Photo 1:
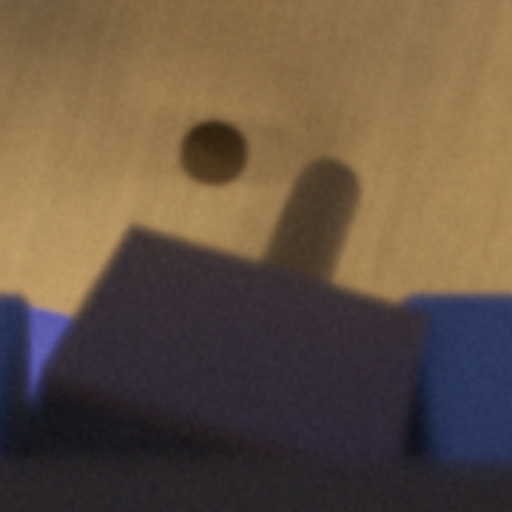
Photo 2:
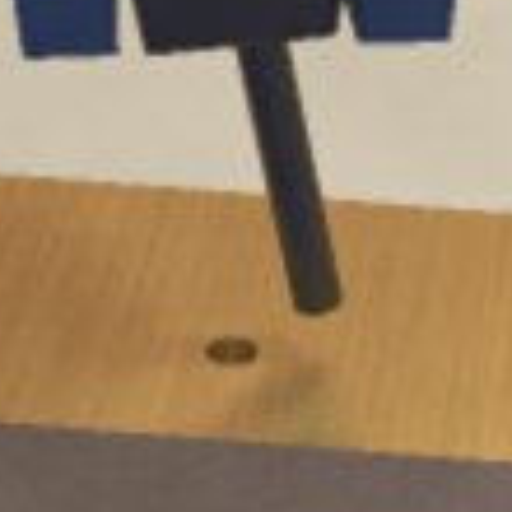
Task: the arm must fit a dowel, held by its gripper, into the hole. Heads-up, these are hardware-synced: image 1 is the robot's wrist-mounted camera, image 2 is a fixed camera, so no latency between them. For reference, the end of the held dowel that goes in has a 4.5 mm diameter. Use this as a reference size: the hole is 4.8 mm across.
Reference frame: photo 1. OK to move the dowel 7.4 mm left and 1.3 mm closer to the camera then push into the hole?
No. Tilt the dowel's rear end 11° right, pivoting on its tip. Then make that move, and push it straight in.
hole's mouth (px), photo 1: [213, 153]
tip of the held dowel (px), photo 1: [327, 190]
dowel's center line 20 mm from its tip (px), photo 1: [276, 320]
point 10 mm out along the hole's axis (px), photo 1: [213, 207]
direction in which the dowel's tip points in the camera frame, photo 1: [0.18, -0.21, 0.96]
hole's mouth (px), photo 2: [232, 351]
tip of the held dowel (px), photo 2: [318, 301]
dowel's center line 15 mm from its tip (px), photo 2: [285, 154]
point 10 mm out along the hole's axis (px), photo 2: [231, 252]
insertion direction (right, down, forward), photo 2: [-0.05, 0.81, 0.58]
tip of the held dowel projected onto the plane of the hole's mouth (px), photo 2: [317, 351]
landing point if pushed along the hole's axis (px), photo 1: [323, 164]
